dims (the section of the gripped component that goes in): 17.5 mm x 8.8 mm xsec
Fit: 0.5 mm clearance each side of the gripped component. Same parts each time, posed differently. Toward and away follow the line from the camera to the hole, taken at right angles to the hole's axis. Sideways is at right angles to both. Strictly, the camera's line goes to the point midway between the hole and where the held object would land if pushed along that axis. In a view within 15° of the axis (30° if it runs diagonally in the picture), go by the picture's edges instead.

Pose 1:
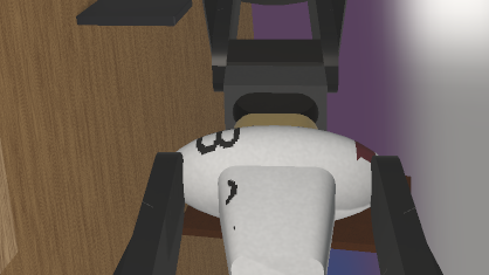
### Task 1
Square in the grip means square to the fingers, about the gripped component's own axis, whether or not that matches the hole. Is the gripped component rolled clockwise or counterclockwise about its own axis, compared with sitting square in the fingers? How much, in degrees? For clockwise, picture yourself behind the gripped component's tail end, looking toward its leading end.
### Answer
0 deg

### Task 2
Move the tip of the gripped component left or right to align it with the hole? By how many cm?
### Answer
0.00 cm

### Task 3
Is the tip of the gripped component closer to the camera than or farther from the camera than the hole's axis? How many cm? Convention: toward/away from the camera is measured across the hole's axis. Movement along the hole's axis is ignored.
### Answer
0.00 cm

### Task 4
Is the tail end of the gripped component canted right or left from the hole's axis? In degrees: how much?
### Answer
0 deg

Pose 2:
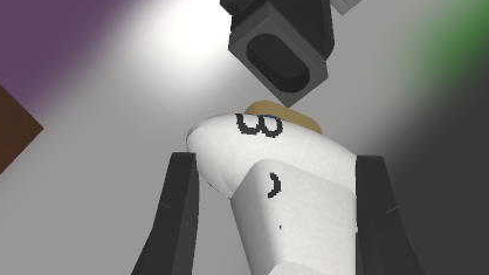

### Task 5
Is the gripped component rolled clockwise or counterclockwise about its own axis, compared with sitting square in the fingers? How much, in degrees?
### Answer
Clockwise, 29 deg

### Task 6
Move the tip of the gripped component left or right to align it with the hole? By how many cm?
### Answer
Left, 0.05 cm

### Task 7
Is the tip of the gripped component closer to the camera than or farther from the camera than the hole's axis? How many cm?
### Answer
Closer, 0.17 cm

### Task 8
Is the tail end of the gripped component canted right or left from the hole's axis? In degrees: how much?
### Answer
Right, 4 deg

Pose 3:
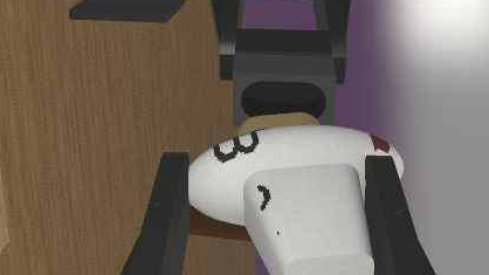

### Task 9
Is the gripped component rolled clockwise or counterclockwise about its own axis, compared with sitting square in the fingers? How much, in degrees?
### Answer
0 deg

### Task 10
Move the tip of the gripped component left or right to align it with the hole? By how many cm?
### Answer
Right, 0.12 cm

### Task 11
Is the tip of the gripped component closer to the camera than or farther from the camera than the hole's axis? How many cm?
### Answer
Farther, 0.19 cm

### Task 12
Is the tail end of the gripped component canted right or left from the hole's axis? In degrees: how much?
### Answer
Right, 10 deg

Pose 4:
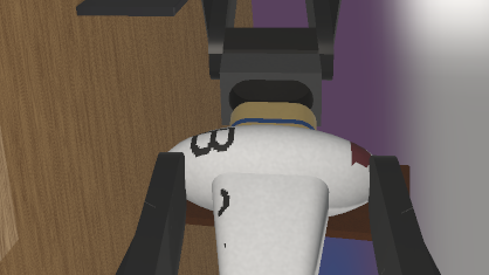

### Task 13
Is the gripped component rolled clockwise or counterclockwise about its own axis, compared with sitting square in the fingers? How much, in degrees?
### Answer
0 deg

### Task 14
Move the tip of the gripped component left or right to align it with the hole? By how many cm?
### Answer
Left, 0.05 cm

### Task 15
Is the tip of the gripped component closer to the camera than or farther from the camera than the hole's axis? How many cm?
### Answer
Closer, 0.17 cm

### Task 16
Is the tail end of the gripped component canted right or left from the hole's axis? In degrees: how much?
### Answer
Left, 2 deg

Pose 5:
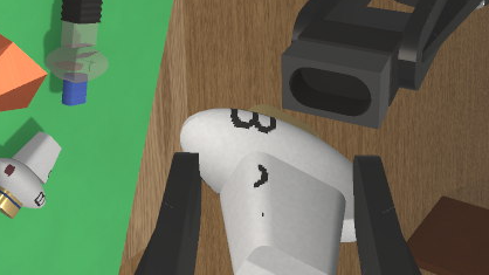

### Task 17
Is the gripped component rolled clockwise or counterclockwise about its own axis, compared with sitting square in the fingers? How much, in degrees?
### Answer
Clockwise, 31 deg

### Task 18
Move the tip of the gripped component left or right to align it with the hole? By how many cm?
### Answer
Right, 0.34 cm

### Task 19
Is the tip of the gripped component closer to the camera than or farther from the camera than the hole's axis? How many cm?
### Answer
Farther, 0.60 cm

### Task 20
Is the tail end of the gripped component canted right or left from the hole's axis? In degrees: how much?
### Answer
Right, 20 deg

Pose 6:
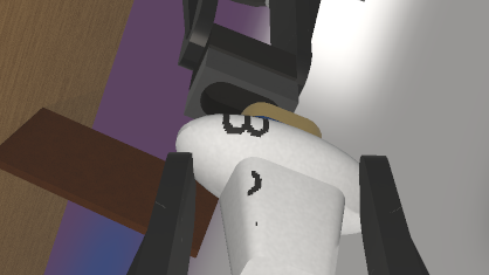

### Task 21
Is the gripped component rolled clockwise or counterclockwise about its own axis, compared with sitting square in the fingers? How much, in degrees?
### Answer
Clockwise, 25 deg

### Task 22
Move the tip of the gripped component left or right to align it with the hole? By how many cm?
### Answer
Left, 0.86 cm

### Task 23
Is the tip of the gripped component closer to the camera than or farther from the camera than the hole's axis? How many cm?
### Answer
Closer, 0.19 cm

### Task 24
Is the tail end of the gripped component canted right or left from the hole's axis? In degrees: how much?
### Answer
0 deg

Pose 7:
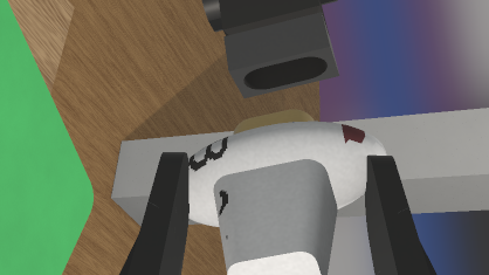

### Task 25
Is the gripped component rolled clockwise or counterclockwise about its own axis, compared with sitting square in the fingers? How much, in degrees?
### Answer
Counterclockwise, 14 deg

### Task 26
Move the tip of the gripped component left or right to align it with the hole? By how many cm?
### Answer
Right, 0.45 cm

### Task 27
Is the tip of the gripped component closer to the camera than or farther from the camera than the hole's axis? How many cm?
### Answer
Farther, 0.06 cm

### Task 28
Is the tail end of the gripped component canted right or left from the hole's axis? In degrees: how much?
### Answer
Left, 5 deg

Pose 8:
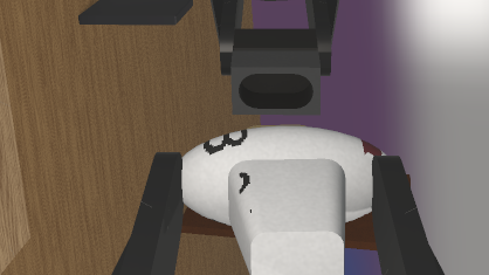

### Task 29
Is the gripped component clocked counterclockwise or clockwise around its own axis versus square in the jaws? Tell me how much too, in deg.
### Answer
0 deg

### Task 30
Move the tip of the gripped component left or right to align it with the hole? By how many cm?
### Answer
Left, 0.03 cm

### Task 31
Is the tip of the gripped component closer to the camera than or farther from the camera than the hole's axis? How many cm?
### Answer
Closer, 0.49 cm

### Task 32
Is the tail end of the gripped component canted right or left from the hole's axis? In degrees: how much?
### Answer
Right, 4 deg
